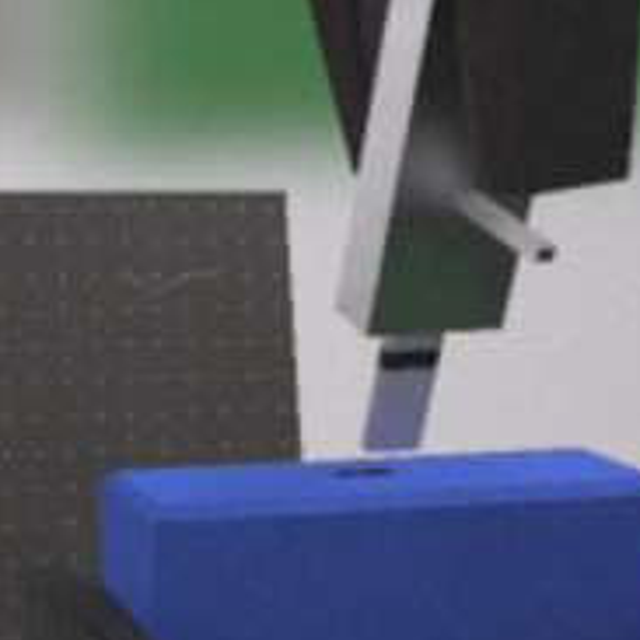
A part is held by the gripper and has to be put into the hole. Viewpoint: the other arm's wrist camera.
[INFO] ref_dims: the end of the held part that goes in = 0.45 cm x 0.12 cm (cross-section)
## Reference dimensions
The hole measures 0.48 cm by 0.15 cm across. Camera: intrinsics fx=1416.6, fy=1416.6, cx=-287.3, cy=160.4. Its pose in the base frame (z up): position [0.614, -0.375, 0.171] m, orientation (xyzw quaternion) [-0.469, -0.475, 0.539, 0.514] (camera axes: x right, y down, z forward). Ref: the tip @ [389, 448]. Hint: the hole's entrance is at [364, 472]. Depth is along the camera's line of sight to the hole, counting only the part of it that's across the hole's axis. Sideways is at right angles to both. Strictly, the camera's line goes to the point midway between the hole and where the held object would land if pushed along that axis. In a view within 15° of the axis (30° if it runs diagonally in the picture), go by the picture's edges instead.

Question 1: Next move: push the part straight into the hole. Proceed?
Not yet. Swing the part's tail end 9° left and 16° away from the camera, pivoting on its tip. Shift the part 1.8 mm left and 2.5 mm toward the camera. Then guide it straight in.
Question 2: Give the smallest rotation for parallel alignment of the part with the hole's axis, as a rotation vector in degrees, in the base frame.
[2, -18, 0]
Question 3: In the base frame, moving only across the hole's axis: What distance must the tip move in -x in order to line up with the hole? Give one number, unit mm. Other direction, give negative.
-1.5
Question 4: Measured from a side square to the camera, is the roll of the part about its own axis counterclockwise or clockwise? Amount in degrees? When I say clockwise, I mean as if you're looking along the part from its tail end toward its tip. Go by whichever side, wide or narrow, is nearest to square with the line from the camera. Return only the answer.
35° counterclockwise
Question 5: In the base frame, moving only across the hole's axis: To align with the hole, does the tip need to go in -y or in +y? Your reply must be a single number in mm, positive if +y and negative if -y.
-2.6
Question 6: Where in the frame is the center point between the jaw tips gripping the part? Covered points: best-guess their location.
[478, 176]
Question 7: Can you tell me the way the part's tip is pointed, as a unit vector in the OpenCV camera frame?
[0.00, 0.93, 0.38]
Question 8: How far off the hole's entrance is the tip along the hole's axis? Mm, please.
1.5 mm
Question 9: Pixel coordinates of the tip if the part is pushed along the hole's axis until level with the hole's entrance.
[389, 466]
